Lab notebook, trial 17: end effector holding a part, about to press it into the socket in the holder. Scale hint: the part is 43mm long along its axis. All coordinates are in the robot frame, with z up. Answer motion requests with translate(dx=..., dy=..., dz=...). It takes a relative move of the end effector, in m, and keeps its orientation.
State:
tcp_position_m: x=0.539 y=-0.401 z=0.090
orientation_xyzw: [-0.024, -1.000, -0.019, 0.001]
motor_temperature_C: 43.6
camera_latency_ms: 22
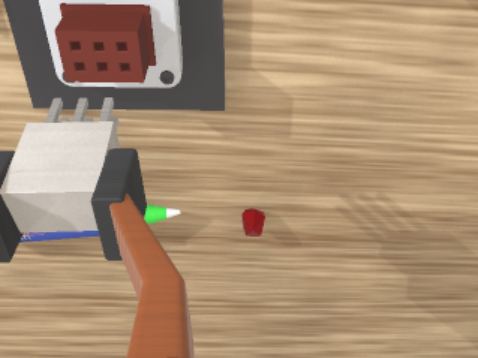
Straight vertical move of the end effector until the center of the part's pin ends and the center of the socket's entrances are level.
translate(dx=0.000, dy=0.000, dz=-0.027)
